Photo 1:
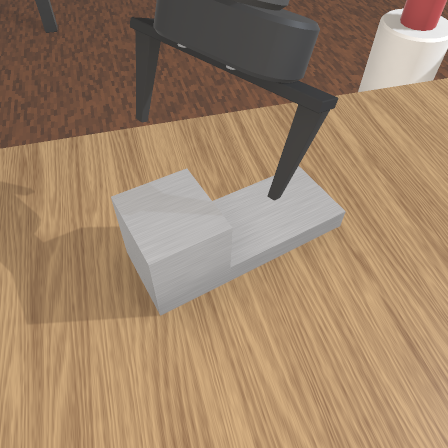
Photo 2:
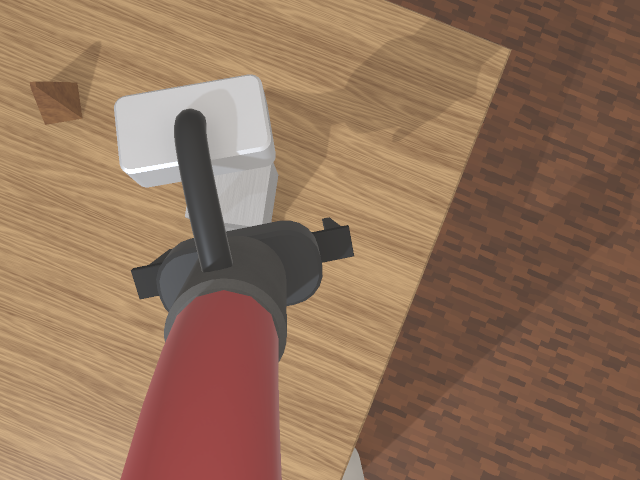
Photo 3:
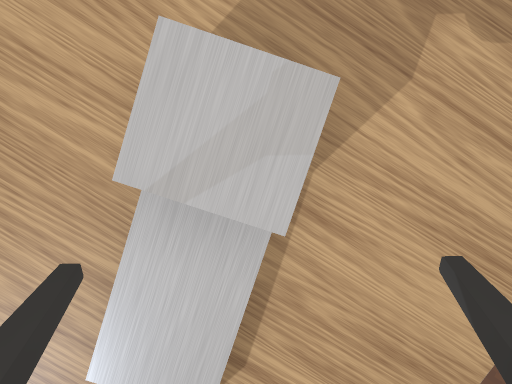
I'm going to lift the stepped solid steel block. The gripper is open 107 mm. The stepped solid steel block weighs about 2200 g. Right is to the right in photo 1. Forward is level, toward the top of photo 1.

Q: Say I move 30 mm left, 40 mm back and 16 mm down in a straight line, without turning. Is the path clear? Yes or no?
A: Yes
